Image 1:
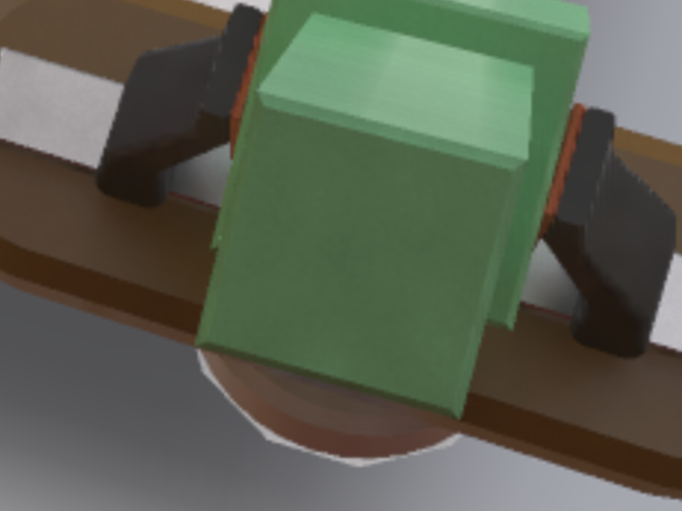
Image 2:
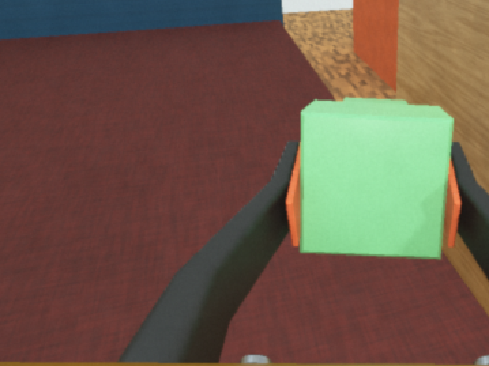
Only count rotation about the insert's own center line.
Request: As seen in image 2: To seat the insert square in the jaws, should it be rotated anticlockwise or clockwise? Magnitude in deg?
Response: anticlockwise, 3 degrees
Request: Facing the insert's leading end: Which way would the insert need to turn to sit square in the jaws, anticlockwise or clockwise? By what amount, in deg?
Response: clockwise, 3 degrees
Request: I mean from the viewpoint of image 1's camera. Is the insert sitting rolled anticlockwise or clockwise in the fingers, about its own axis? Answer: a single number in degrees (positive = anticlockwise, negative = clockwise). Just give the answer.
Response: 3
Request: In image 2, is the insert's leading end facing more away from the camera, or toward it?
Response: away
